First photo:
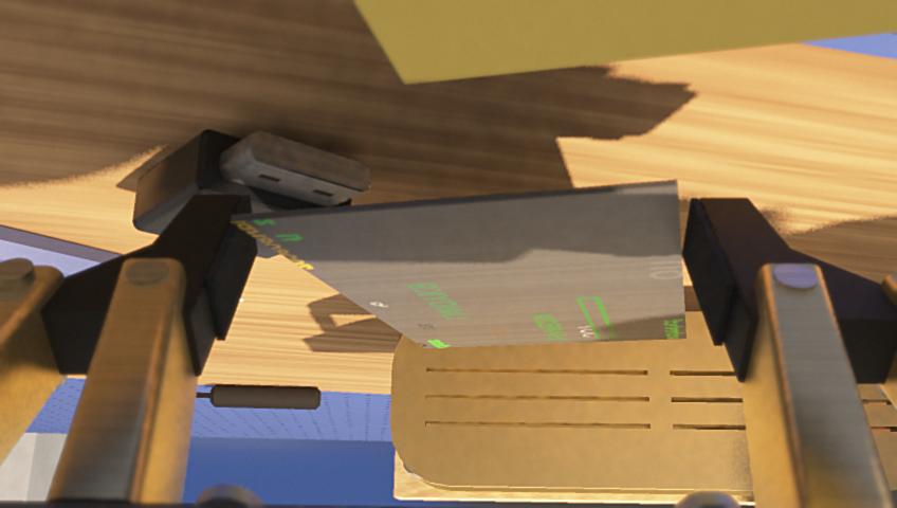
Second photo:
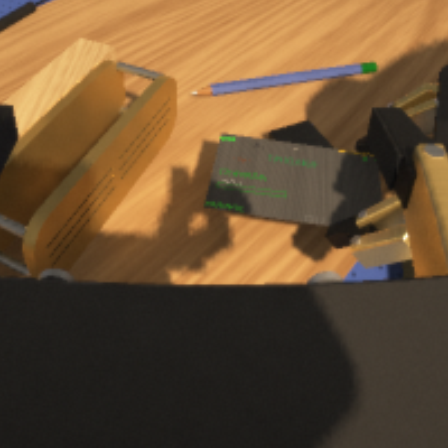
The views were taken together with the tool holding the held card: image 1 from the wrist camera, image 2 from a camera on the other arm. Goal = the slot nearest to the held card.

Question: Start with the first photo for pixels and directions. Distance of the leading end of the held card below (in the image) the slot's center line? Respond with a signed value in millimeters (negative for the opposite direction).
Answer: 0.1
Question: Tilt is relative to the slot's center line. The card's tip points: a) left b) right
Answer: b
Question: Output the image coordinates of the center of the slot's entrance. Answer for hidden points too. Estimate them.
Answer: (536, 371)
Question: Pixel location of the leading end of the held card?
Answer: (550, 341)
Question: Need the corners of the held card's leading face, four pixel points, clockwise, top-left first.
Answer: (431, 344), (679, 334), (679, 339), (430, 348)
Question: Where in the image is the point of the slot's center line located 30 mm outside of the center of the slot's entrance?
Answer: (547, 348)
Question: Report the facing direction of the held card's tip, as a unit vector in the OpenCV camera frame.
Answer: [0.26, 0.29, 0.92]
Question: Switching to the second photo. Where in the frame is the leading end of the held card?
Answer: (213, 167)
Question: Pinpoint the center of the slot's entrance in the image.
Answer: (147, 145)
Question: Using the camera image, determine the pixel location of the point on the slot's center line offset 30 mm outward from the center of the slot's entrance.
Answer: (199, 163)
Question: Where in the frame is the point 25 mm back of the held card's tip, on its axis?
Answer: (262, 174)
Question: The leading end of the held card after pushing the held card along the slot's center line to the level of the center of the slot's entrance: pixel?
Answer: (147, 145)
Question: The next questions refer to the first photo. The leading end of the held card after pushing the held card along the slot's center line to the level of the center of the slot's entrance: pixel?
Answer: (537, 371)
